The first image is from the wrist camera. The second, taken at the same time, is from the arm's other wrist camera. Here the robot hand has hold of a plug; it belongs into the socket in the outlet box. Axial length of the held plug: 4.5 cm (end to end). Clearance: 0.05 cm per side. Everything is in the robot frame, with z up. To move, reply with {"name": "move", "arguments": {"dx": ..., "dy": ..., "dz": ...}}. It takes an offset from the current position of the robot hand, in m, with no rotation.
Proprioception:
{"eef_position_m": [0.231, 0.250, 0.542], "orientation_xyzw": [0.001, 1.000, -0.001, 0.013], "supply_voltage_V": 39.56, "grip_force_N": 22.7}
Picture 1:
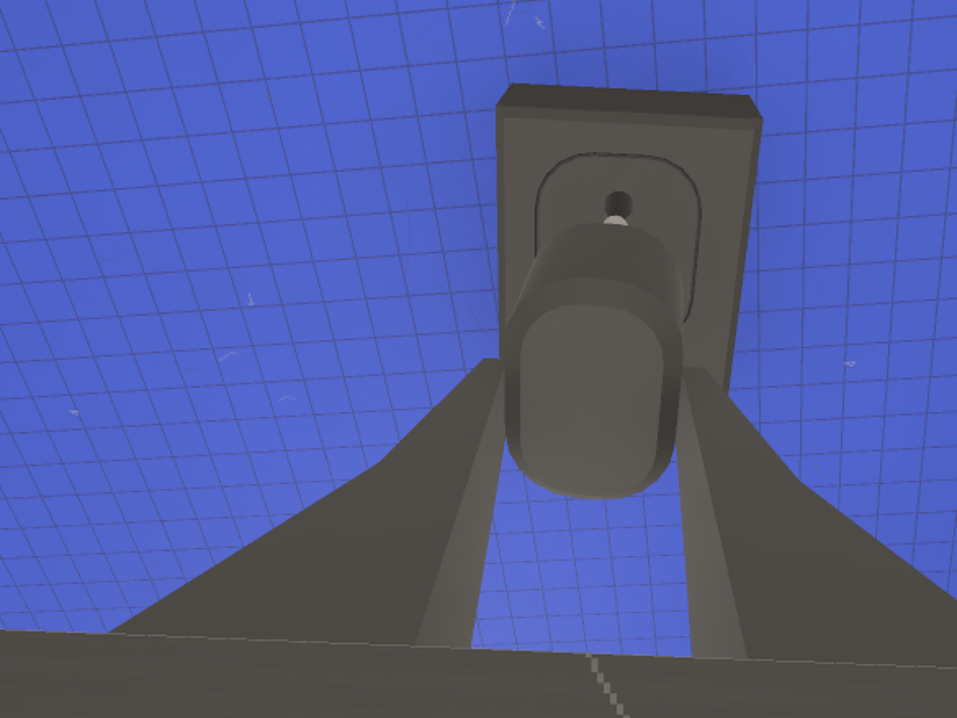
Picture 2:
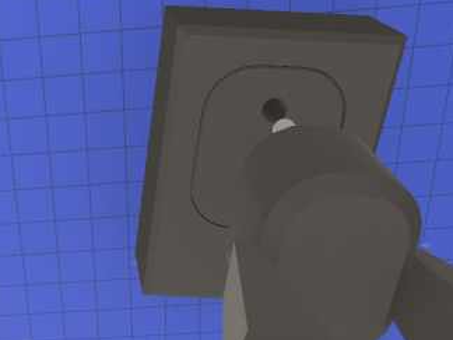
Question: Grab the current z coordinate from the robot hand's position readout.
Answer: 0.542
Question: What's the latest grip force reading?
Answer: 22.7 N
